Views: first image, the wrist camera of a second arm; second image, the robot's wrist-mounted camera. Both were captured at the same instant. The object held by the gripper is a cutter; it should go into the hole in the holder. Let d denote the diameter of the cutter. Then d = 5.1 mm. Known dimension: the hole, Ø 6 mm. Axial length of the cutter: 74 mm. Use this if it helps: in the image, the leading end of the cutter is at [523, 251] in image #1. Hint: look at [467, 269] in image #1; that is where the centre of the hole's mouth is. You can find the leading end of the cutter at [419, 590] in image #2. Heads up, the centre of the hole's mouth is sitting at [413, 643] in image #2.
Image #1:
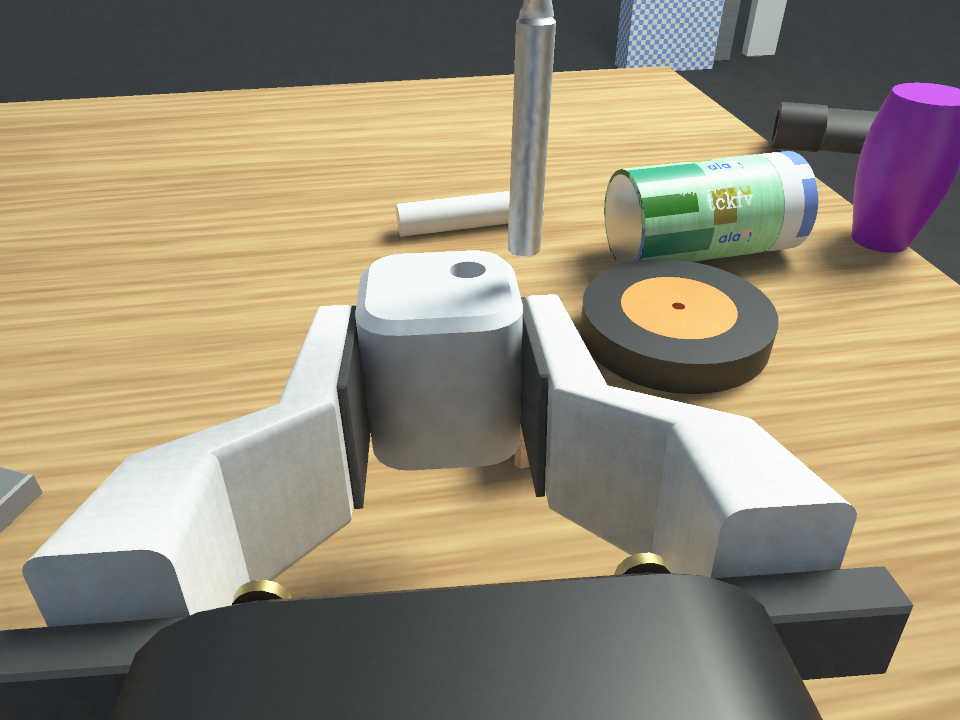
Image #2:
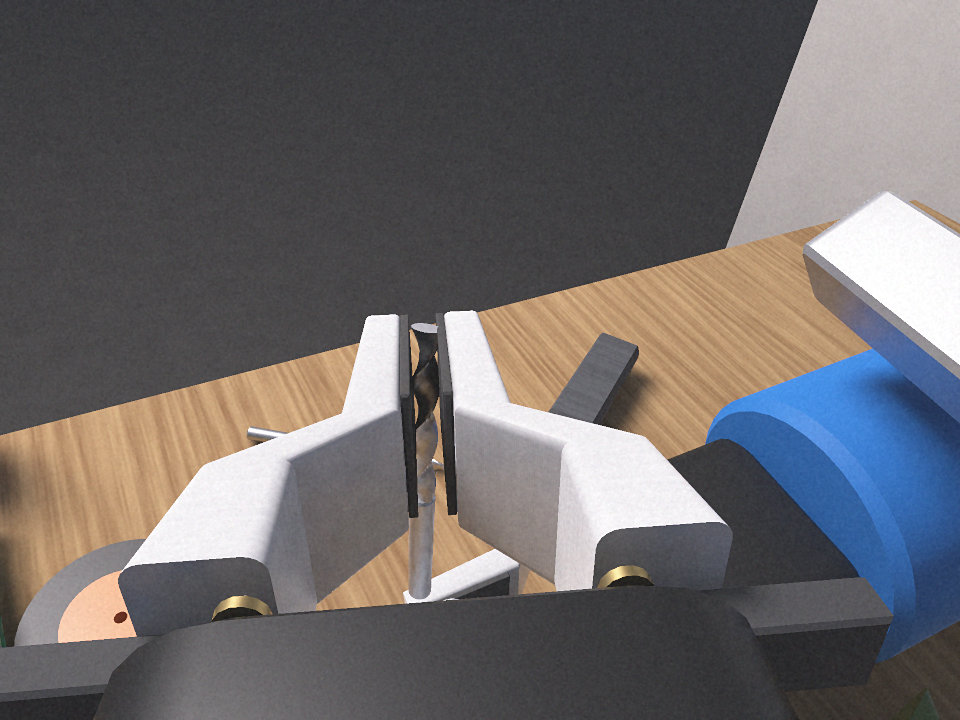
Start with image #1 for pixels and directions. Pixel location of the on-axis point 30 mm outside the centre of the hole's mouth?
[461, 77]
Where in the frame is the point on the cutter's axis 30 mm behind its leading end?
[534, 44]
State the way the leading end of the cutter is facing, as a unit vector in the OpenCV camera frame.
[-0.01, 0.81, 0.59]
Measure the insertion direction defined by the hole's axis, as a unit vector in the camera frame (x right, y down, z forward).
[0.02, 0.83, 0.56]
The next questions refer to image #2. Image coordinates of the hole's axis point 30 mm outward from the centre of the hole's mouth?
[410, 569]
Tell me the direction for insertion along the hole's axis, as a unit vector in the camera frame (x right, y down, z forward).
[-0.04, 0.74, 0.67]
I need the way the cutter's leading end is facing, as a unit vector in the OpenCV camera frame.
[-0.07, 0.76, 0.64]
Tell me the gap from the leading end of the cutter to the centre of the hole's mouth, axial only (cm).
0.51 cm
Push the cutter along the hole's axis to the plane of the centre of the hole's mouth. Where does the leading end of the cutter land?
[420, 602]
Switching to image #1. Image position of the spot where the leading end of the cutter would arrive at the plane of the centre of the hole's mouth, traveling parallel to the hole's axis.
[523, 280]
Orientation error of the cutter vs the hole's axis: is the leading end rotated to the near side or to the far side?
far side
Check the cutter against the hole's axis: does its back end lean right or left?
right
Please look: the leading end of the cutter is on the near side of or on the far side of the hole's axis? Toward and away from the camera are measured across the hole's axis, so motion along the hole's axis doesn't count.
near side
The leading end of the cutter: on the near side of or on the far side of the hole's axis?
near side
